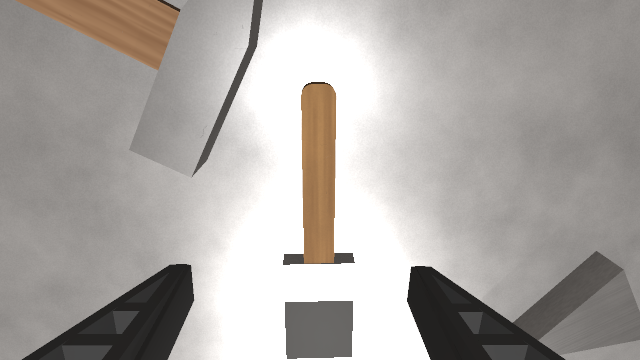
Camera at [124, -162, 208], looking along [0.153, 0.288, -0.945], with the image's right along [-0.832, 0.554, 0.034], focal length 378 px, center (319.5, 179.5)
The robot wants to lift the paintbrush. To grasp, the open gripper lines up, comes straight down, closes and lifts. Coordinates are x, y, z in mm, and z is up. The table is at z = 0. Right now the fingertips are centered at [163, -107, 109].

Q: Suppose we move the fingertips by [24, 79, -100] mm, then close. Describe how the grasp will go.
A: A finger hits the paintbrush on the way in.
